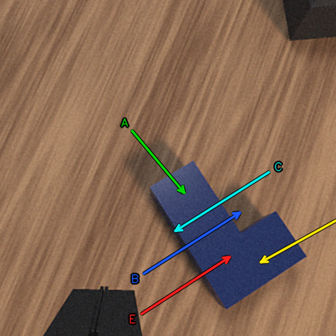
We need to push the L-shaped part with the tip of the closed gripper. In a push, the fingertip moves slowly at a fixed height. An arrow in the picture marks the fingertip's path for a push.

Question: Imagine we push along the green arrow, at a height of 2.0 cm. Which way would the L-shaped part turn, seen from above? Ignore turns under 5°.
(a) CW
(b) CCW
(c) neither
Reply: c
